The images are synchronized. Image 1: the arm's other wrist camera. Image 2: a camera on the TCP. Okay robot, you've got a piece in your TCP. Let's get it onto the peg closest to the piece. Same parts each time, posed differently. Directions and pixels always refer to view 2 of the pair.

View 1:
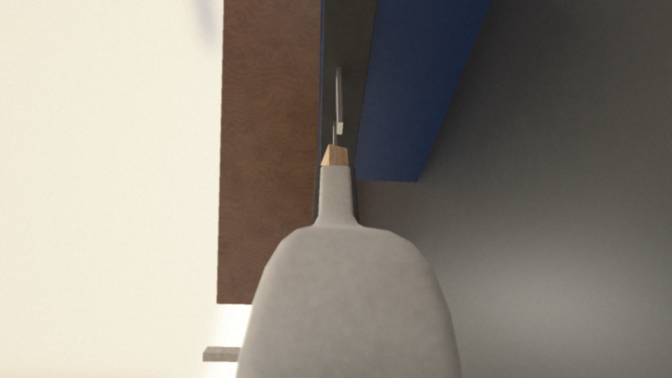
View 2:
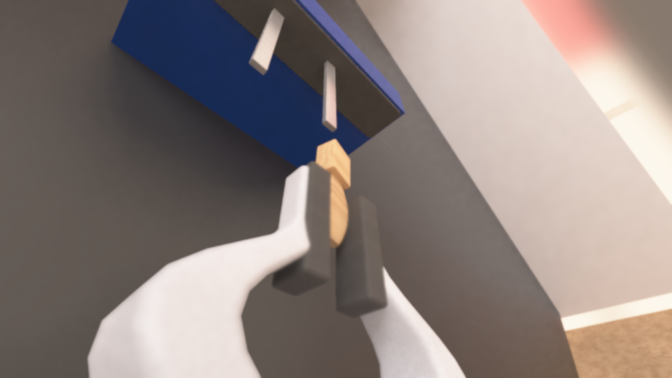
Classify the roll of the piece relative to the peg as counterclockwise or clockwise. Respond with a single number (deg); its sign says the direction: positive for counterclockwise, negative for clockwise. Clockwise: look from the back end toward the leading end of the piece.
-15
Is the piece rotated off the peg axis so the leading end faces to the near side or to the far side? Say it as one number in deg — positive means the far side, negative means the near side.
0
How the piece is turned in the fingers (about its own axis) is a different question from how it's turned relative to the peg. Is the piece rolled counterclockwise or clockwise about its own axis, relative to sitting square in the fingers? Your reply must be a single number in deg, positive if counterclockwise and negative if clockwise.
-15
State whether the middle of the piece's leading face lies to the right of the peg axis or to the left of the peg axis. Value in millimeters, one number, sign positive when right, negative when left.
1.6
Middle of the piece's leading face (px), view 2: (334, 153)

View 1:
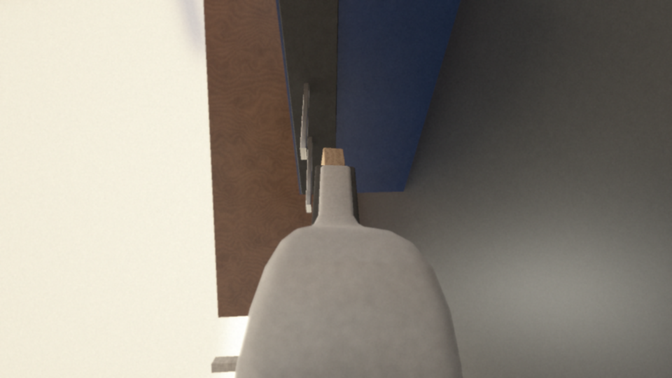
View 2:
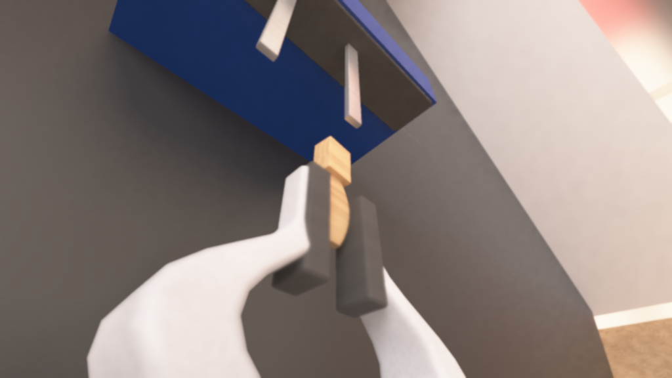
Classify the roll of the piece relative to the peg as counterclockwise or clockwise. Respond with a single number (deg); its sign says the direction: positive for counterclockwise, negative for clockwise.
-7
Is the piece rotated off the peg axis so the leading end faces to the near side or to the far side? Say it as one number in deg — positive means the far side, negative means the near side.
-2
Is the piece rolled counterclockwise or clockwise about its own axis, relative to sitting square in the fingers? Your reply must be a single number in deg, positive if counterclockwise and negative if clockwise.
-4
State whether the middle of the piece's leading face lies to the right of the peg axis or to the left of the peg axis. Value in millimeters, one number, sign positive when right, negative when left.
-6.5
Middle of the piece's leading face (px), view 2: (332, 149)

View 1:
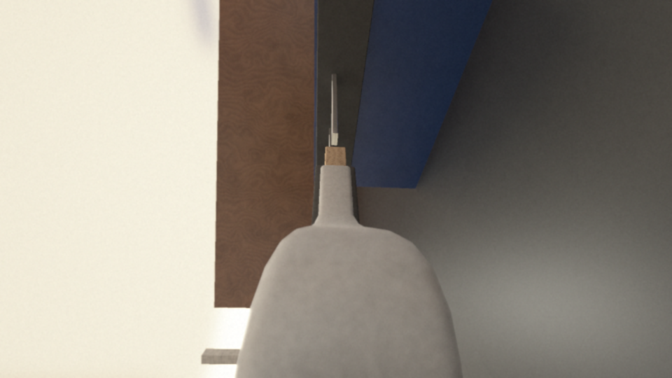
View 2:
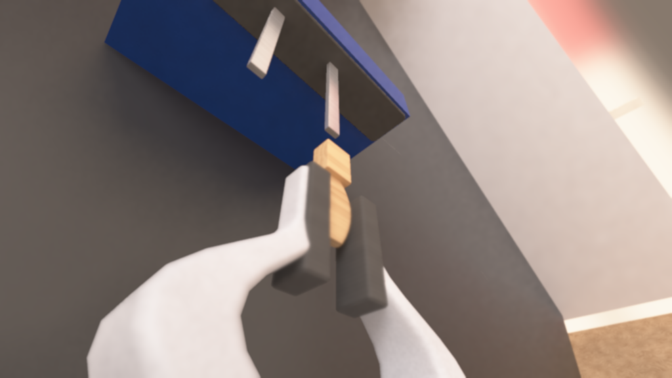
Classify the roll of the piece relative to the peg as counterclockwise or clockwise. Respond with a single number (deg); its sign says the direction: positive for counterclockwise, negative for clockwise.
0
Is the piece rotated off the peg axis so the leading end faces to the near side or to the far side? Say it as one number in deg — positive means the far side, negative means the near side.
0
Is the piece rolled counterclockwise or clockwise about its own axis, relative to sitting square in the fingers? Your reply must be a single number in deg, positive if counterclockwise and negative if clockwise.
0
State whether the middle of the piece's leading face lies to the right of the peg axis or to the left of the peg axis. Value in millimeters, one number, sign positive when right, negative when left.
0.0
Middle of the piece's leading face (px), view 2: (332, 152)

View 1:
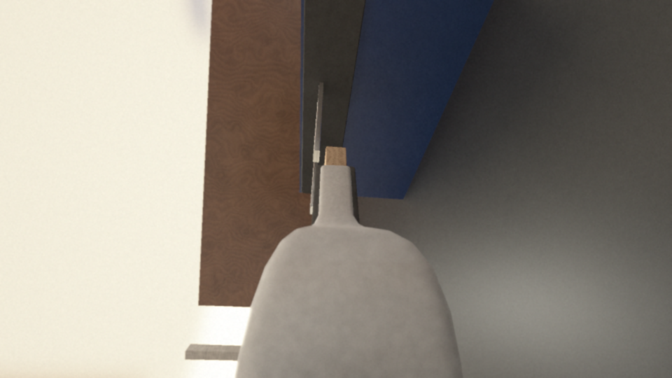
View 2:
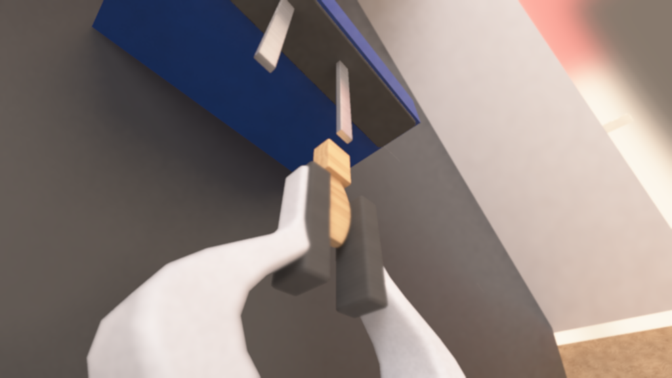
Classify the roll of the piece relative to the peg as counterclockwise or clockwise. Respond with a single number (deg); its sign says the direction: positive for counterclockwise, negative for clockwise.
0
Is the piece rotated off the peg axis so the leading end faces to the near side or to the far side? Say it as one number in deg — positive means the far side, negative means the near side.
-1
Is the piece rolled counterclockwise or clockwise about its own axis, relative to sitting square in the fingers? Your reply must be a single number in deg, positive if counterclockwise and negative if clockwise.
-2
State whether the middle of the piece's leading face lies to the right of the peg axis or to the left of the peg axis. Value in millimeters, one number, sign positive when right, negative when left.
-4.1
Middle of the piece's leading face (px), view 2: (331, 152)
